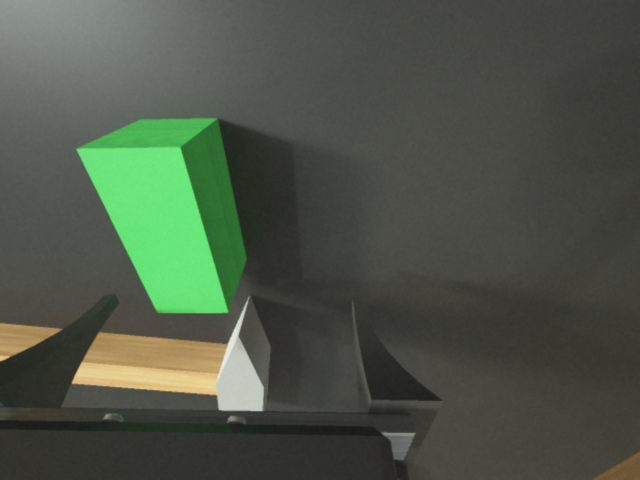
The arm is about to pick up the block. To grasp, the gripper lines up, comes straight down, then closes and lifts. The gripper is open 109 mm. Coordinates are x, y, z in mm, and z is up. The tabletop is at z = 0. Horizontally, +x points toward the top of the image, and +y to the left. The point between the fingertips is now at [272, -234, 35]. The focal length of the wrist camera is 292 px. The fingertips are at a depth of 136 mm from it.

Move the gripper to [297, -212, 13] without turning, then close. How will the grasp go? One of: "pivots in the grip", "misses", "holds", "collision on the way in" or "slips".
holds

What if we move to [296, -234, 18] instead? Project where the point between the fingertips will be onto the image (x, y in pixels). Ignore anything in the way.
[234, 237]
